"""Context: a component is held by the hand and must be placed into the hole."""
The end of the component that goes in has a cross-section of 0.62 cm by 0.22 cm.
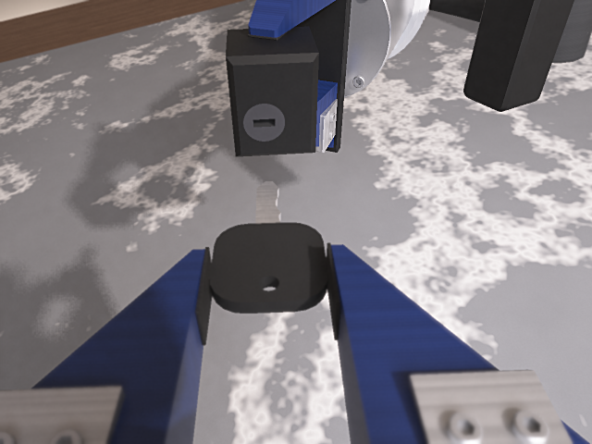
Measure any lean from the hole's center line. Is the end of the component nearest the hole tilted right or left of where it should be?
right
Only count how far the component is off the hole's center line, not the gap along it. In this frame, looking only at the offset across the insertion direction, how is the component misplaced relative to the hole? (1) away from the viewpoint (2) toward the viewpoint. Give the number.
1
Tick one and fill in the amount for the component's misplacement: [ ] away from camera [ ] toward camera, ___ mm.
Away from camera, 6 mm
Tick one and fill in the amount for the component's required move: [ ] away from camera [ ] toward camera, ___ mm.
Toward camera, 6 mm
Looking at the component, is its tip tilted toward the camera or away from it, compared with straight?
away
